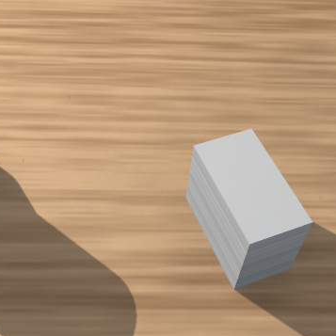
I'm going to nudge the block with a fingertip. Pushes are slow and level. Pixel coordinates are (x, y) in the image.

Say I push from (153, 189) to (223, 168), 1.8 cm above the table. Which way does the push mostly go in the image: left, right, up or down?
right

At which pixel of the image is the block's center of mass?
(242, 208)

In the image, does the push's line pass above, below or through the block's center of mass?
Above it

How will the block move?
It slides, and turns clockwise by about 45° (seen from above).
